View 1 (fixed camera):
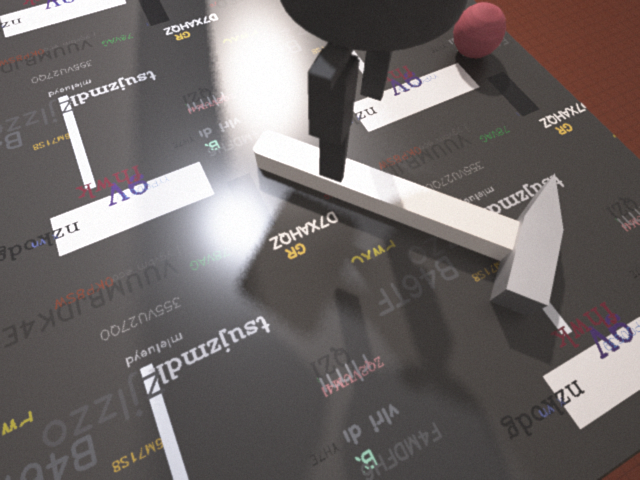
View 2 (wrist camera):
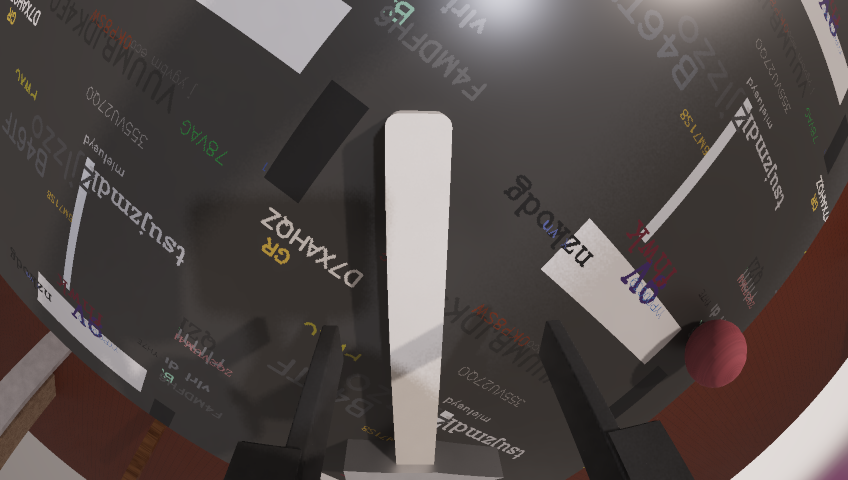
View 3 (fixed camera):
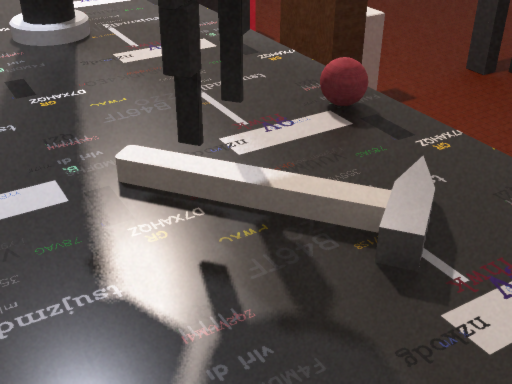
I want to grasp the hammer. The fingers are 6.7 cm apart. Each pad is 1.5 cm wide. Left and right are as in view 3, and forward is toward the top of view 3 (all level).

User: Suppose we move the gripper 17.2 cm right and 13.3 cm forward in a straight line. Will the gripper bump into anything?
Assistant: No
